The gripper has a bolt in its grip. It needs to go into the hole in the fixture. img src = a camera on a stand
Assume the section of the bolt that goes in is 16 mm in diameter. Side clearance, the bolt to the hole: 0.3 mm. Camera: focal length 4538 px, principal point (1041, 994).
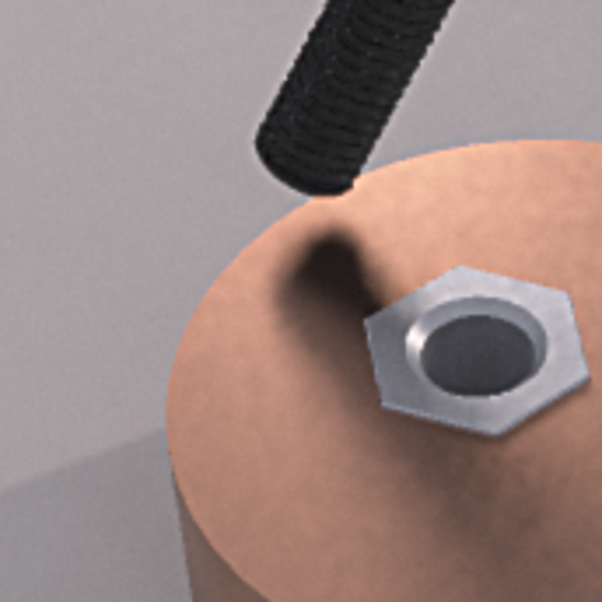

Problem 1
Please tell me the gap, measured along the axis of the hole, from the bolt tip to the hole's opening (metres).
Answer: 0.0074 m
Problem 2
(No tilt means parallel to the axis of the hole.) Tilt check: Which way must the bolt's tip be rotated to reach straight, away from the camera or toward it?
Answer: The tip must be rotated 5° away from the camera.
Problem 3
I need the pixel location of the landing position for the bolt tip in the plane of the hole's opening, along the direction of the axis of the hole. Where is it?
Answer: (306, 201)
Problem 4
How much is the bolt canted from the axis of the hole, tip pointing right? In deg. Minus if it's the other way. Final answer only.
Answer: -29
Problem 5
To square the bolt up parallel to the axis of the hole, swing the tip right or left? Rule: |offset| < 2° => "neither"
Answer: Right
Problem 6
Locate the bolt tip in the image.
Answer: (302, 163)
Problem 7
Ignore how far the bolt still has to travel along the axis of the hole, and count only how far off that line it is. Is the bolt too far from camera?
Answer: Yes
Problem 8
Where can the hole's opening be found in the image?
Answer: (476, 346)
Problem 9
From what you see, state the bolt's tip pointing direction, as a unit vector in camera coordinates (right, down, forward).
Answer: [-0.50, 0.63, 0.59]
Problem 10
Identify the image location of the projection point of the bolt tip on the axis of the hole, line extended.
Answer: (474, 309)
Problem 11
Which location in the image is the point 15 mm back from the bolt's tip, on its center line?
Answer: (344, 86)
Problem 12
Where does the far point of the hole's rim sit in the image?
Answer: (472, 305)
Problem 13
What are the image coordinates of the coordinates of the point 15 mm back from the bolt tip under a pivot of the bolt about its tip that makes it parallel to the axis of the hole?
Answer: (293, 85)
